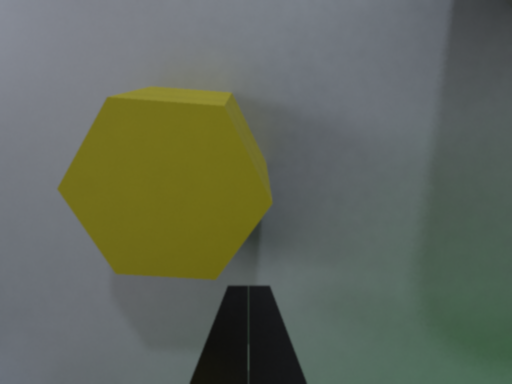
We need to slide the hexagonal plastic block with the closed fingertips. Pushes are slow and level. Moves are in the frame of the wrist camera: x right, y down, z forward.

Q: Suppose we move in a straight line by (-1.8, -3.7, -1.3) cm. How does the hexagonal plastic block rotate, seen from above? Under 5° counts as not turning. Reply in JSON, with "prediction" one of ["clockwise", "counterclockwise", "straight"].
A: {"prediction": "straight"}

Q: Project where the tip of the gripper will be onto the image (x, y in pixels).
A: (191, 189)

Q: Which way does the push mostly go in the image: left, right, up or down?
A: up

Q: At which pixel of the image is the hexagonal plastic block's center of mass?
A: (180, 173)

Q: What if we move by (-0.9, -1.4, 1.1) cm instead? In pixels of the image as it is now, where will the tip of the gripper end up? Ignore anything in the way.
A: (226, 251)
